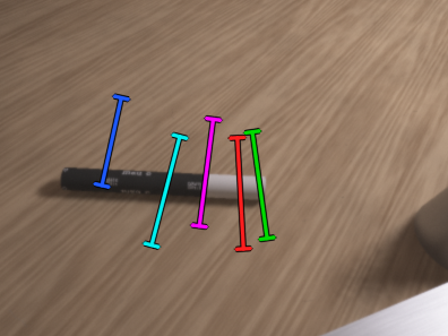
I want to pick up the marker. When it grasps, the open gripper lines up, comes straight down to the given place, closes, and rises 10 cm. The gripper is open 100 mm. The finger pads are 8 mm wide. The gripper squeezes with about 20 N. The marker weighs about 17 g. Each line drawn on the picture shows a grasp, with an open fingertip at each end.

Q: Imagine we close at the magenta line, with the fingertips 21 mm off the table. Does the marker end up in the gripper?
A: No.
